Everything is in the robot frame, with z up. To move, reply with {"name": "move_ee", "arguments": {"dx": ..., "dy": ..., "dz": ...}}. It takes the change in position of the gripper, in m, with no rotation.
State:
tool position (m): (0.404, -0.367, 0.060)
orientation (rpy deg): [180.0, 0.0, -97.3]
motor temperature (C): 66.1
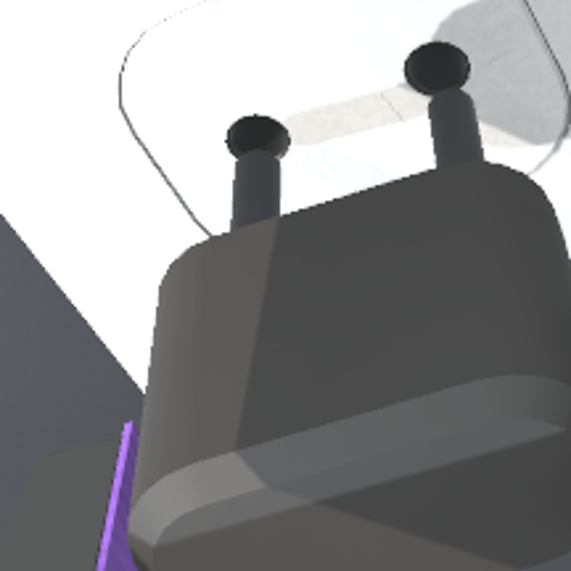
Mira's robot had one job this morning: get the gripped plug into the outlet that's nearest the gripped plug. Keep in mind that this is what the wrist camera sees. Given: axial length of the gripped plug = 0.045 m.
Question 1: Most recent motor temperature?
66.1 C
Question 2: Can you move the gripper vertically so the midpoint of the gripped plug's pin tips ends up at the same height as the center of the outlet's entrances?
{"name": "move_ee", "arguments": {"dx": 0.000, "dy": 0.000, "dz": -0.003}}
